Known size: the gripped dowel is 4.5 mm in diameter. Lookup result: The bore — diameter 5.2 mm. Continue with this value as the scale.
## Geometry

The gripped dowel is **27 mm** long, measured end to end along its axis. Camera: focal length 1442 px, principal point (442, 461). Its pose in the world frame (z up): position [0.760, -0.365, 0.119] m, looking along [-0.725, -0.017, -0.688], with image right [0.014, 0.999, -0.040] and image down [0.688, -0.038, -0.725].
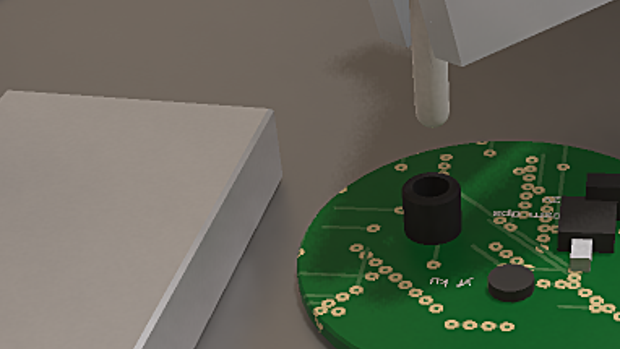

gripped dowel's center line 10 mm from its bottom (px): (429, 56)
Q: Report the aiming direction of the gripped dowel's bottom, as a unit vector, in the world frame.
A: [0.00, 0.00, -1.00]
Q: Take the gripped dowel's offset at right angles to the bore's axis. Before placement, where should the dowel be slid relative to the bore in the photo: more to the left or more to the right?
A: It should be slid more to the left.
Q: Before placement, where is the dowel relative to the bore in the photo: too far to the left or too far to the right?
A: It's too far to the right.
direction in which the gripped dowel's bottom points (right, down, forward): [0.04, 0.72, 0.69]
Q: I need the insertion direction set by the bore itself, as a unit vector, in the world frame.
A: [0.00, 0.00, -1.00]
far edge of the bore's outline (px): (430, 176)
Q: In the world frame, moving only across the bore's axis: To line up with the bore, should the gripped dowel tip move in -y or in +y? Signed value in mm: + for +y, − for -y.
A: -1
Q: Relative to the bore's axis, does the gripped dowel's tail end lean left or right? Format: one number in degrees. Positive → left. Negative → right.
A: 0
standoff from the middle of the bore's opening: 10 mm
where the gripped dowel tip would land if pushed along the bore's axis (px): (436, 187)
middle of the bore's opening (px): (430, 186)
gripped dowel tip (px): (433, 125)
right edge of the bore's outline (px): (449, 185)
